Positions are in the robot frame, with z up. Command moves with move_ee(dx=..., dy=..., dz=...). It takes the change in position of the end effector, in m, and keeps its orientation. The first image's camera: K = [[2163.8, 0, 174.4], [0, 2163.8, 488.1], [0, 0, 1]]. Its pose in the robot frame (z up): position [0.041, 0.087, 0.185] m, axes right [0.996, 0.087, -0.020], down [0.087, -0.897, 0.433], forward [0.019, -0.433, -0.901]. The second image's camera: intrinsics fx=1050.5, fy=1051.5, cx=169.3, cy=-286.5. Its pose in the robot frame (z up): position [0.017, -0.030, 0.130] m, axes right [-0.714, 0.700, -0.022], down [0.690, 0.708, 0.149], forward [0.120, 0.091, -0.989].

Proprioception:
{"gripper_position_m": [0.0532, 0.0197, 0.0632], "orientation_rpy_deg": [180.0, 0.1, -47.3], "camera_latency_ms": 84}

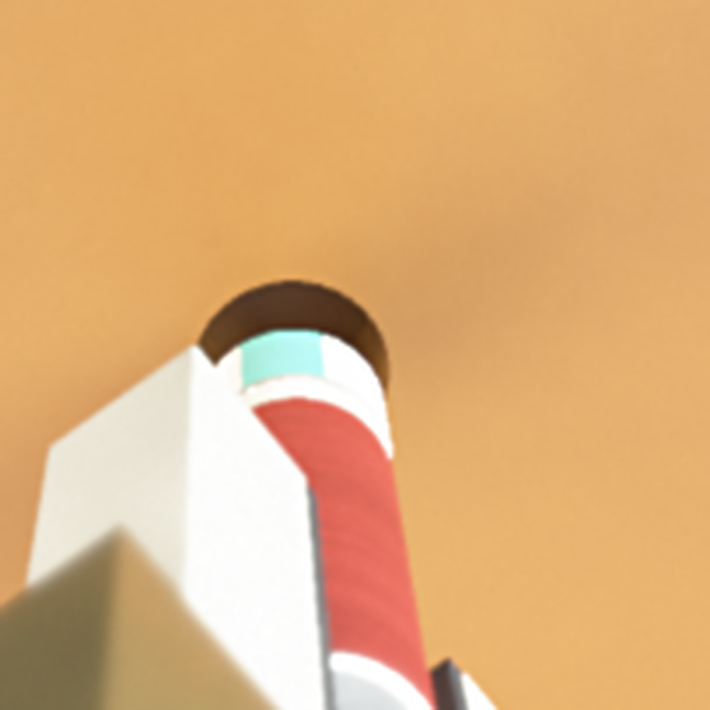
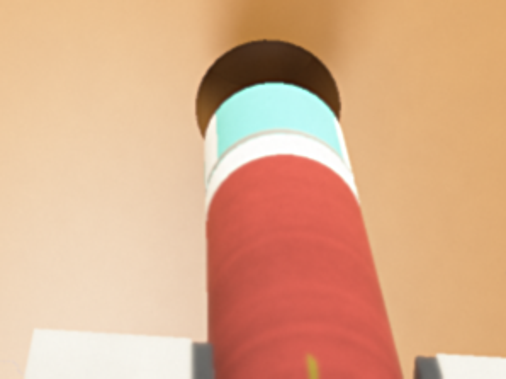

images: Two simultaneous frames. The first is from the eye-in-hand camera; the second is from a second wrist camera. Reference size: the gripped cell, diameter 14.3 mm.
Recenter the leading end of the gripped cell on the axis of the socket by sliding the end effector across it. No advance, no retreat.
move_ee(dx=0.0002, dy=0.0001, dz=0.0000)
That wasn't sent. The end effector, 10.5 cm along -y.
move_ee(dx=0.0000, dy=-0.1050, dz=0.0000)
